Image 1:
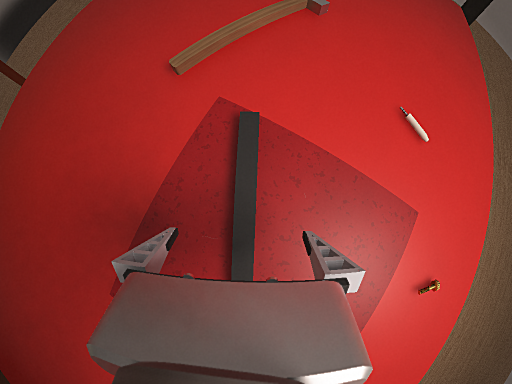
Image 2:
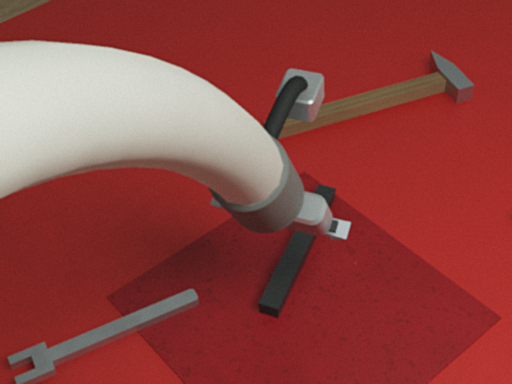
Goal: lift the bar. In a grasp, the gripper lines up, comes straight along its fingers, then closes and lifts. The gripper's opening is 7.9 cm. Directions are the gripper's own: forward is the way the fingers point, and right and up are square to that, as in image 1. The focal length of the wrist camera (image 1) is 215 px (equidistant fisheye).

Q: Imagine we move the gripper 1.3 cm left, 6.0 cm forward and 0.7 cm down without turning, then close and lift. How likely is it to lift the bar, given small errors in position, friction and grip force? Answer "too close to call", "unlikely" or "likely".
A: too close to call

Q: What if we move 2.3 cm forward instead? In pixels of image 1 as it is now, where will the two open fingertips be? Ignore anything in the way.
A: [188, 214] and [296, 216]

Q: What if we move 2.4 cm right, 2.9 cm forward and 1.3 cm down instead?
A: [221, 226] and [322, 226]

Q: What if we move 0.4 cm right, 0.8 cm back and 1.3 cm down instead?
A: [182, 254] and [307, 257]

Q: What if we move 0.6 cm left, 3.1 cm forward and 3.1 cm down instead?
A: [188, 242] and [283, 245]
